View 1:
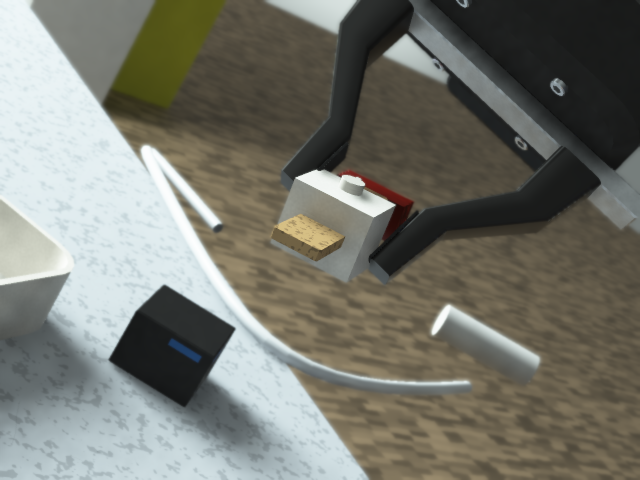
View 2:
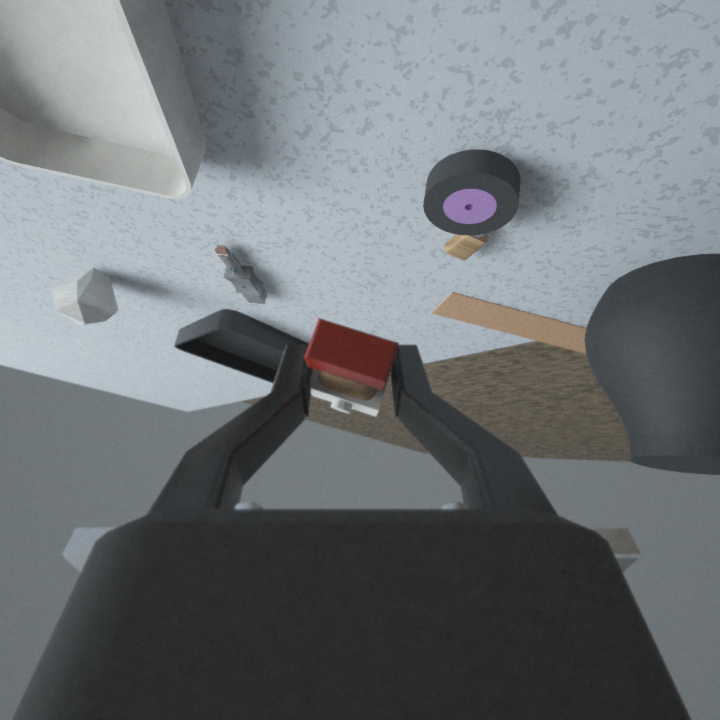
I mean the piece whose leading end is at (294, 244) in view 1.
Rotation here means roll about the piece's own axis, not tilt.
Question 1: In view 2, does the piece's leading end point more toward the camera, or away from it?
away
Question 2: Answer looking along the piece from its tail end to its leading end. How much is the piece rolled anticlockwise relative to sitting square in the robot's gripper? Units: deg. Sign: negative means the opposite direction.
-18
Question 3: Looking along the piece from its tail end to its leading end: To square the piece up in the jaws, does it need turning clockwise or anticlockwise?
anticlockwise
